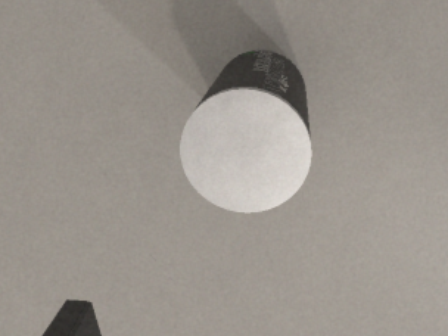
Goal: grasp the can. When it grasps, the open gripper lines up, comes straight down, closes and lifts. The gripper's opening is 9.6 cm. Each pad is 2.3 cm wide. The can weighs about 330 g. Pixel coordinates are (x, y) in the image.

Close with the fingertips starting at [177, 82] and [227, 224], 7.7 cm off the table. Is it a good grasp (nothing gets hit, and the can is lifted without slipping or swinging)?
No
